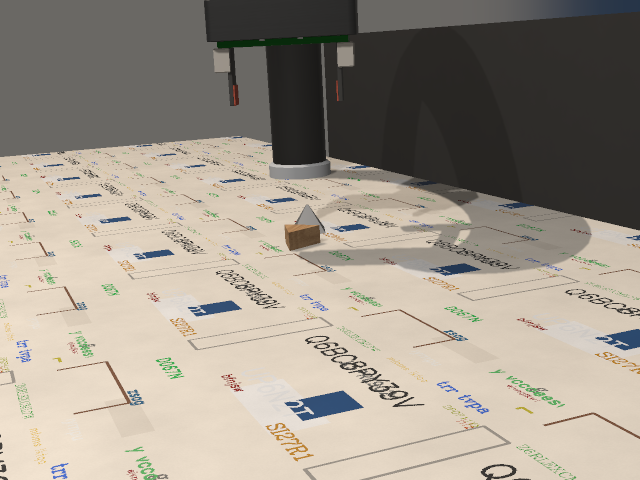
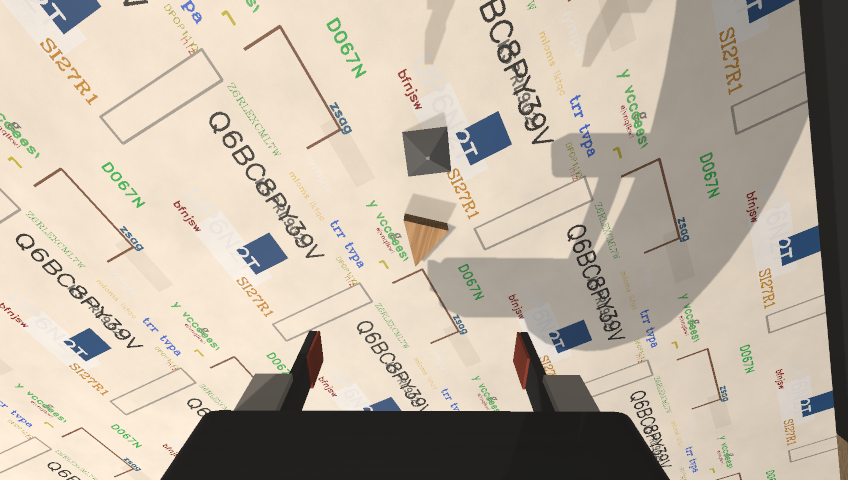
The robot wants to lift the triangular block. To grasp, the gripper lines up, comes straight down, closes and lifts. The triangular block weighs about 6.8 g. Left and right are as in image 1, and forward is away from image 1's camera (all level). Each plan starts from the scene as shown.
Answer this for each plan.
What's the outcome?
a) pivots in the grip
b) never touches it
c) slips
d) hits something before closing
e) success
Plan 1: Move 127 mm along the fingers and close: e
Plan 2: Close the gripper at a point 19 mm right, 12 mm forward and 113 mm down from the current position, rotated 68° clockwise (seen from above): b
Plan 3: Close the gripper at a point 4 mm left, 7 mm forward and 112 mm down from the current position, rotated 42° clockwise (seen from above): b
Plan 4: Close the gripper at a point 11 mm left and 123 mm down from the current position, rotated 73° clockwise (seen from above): e
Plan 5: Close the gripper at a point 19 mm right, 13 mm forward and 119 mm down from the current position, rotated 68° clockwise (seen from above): d
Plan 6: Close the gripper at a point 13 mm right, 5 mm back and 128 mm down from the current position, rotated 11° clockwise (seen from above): e
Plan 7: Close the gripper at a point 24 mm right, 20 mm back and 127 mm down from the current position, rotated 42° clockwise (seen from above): d
